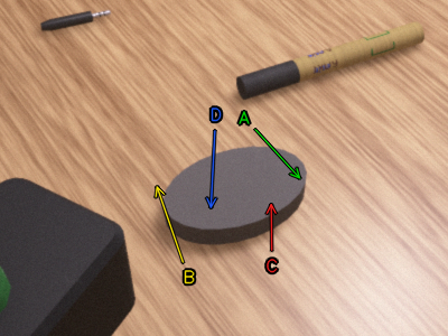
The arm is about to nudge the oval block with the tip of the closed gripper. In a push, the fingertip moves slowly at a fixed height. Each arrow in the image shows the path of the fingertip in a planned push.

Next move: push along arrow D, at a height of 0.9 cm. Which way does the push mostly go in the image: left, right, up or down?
down

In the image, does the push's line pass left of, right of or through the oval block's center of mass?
Left of it

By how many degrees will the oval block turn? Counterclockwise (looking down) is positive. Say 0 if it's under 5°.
43
